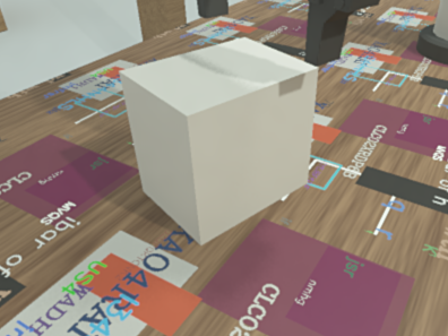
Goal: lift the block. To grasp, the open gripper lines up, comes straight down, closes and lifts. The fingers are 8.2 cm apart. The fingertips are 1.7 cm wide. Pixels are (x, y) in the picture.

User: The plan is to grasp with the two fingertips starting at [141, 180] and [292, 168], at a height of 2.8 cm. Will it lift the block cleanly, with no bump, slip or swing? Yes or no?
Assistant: No
